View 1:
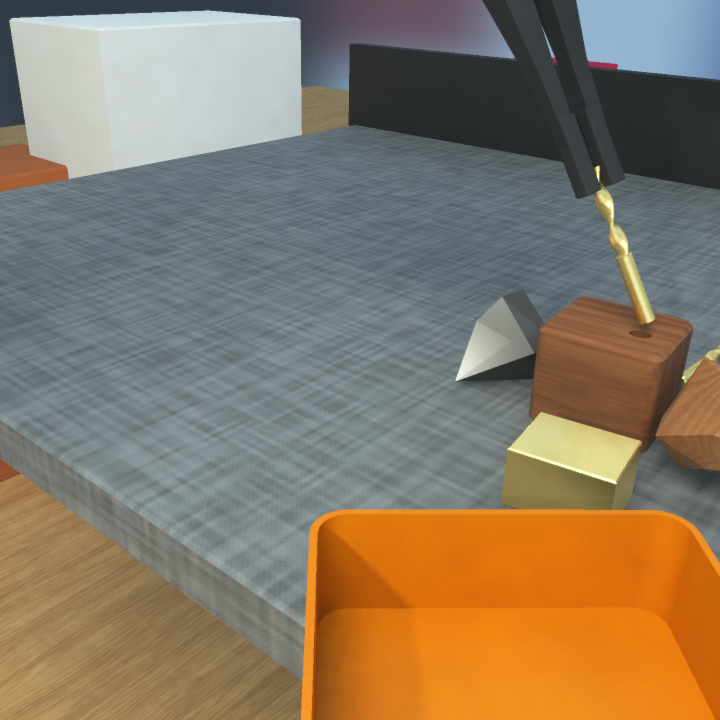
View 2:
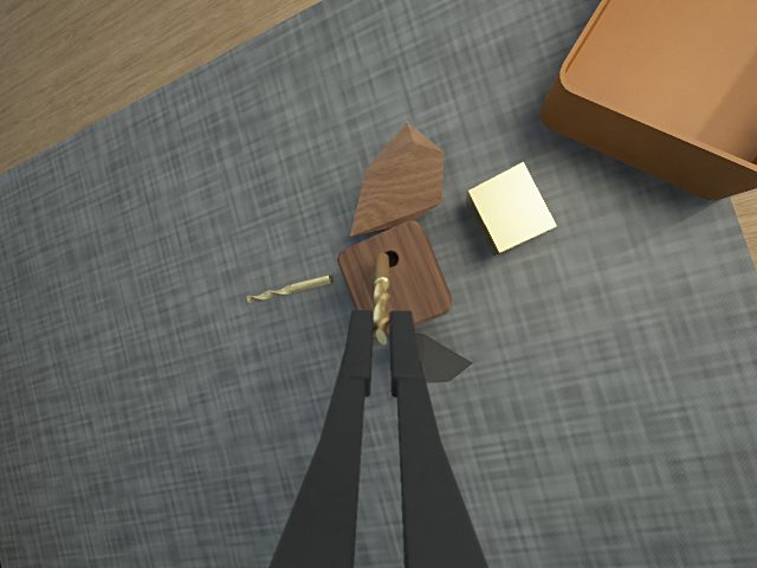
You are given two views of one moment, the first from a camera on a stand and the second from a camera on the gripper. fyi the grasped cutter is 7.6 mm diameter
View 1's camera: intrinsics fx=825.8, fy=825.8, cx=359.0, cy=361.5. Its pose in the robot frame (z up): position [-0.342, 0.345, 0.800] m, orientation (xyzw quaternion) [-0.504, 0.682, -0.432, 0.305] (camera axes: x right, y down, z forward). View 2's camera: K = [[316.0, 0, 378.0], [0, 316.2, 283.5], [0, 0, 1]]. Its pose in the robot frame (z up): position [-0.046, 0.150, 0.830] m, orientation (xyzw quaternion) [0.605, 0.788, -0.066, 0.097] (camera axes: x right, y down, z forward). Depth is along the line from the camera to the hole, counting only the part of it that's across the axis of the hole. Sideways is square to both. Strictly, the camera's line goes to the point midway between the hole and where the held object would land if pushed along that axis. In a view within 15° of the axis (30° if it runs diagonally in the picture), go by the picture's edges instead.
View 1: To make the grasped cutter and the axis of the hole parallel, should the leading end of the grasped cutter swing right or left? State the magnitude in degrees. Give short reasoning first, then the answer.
Leading end at [648, 322]
50 mm back along its center line: [611, 221]
If it were straight, that would be at [667, 217]
The difference has a component of 55.4 px left
At about 2.34 px/mm, that's 55.4 / 2.34 = 23.7 mm
Its tail end leans asin(23.7 / 50) = 28° that way, so its leading end points right
Answer: Left, 28 degrees

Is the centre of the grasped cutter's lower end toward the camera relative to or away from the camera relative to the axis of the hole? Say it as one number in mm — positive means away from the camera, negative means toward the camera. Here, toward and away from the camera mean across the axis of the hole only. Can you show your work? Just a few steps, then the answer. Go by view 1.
Leading end at [648, 322], hole at [640, 333]
Gap along the axis ≈ 4.8 mm
Pushed straight in, it lands at [646, 331]
Its miss has a component of 2.3 px away from the camera
Scale that way ≈ 0.82 px/mm
Offset = 2.3 / 0.82 = 2.8 mm
Answer: 2.8

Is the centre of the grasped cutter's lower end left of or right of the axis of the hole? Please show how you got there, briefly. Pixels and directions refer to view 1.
Leading end at [648, 322], hole at [640, 333]
Gap along the axis ≈ 4.8 mm
Pushed straight in, it lands at [646, 331]
Its miss has a component of 5.2 px right
Scale that way ≈ 2.26 px/mm
Offset = 5.2 / 2.26 = 2.3 mm
Answer: Right

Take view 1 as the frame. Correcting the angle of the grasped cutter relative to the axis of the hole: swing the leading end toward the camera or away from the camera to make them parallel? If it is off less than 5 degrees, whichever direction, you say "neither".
Away
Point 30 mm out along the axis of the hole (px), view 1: [651, 272]
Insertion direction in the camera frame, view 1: [-0.02, 0.90, 0.44]
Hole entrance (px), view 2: [390, 259]
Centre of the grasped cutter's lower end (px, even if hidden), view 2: [382, 258]
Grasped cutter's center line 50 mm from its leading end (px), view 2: [381, 302]
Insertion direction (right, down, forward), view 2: [0.23, -0.01, 0.97]
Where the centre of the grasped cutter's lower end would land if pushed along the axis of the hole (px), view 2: [384, 258]
